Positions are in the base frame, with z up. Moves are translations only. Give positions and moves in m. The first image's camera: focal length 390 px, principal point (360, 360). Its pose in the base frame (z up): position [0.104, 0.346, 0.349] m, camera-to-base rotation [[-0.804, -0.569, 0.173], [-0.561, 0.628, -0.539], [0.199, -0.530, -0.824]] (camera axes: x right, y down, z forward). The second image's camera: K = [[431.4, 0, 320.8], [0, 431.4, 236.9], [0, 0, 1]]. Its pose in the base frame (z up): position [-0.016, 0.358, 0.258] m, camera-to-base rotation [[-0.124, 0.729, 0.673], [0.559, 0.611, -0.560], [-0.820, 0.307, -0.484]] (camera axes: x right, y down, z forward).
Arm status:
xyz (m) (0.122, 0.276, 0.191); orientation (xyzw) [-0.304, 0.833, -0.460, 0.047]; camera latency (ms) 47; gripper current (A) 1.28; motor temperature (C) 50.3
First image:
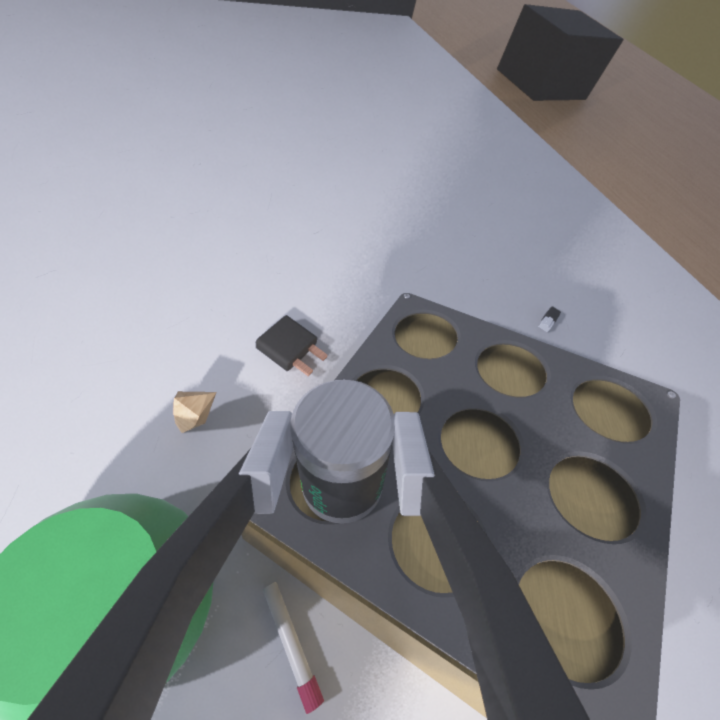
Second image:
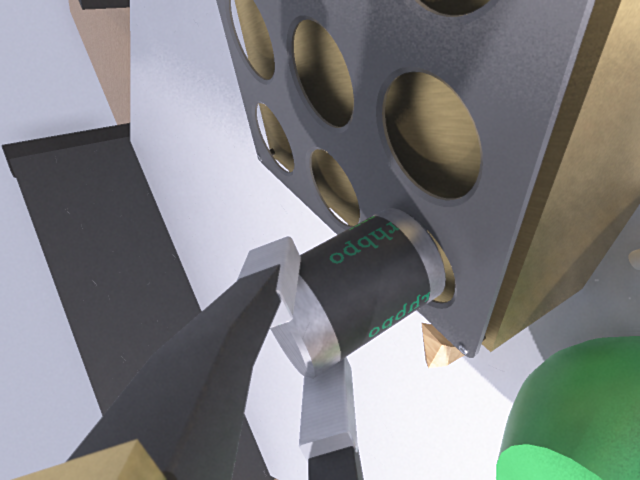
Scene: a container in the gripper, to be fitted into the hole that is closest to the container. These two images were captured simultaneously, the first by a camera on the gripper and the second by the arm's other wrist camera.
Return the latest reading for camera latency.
47 ms
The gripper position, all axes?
(0.122, 0.276, 0.191)
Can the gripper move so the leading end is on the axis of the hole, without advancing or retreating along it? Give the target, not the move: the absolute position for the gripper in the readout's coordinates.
(0.129, 0.276, 0.189)
